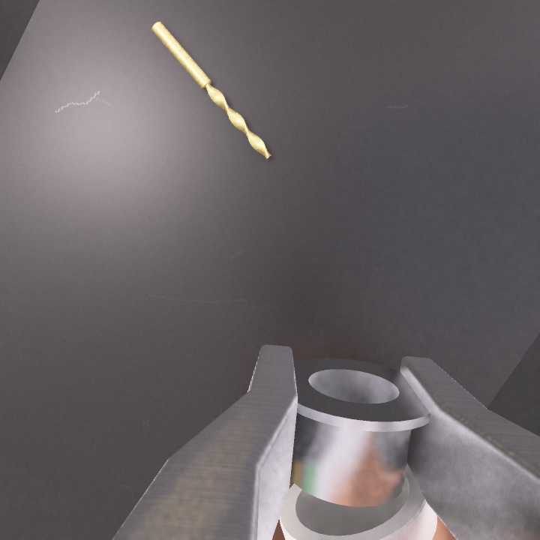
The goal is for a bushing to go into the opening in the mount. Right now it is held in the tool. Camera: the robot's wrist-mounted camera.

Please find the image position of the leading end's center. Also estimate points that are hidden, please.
(343, 470)

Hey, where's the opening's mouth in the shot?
(351, 494)

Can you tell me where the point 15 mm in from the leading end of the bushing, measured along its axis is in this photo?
(350, 409)

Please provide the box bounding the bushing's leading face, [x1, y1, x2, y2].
[285, 441, 403, 506]

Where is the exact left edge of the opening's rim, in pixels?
(295, 510)

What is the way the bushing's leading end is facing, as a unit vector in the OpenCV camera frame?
[-0.08, 0.98, 0.15]

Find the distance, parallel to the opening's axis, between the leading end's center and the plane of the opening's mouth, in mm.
7.0 mm

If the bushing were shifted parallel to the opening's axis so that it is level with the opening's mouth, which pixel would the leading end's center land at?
(351, 497)

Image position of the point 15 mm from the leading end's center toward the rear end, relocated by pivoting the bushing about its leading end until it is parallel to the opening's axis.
(325, 411)

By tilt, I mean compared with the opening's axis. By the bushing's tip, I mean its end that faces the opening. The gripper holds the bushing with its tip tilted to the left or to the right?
The tip is tilted to the left.

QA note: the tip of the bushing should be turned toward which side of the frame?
Right

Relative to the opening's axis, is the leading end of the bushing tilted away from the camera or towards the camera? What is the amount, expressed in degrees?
1 degree away

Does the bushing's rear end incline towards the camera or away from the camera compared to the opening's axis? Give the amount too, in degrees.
1 degree towards

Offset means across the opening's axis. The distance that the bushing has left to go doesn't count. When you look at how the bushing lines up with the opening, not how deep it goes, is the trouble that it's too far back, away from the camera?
No

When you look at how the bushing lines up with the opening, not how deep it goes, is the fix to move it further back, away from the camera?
Yes
